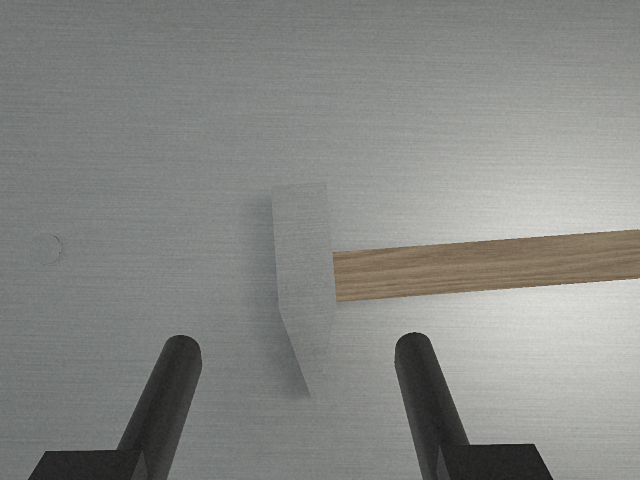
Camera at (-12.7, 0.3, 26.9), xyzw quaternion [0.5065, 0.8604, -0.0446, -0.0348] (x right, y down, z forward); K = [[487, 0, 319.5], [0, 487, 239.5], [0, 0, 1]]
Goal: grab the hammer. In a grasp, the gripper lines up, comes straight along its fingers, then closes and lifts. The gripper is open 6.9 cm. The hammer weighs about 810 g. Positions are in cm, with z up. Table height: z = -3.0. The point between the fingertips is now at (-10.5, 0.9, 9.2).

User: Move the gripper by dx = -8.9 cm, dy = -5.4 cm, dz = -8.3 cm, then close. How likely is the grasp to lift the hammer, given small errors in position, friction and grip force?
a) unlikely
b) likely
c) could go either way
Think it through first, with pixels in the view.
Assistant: Open fingertips: (233, 144) and (359, 144)
Their height above the table: 3.9 cm
Way in: clear.
Between the pads: nothing. They close 1.1 cm to the side of it.
Answer: a

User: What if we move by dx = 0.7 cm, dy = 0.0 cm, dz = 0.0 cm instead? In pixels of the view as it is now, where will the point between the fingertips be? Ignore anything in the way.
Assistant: (288, 374)

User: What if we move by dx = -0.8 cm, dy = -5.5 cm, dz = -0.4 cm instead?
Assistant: (180, 261)

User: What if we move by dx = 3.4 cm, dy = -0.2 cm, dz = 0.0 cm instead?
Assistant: (246, 440)

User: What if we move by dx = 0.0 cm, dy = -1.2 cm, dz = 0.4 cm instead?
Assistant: (267, 340)

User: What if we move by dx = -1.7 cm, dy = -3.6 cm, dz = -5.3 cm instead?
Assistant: (252, 271)

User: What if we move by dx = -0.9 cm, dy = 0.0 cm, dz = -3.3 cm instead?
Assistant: (311, 326)

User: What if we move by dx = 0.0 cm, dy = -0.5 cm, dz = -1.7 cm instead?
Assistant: (287, 343)

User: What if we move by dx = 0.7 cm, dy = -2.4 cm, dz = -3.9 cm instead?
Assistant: (245, 332)
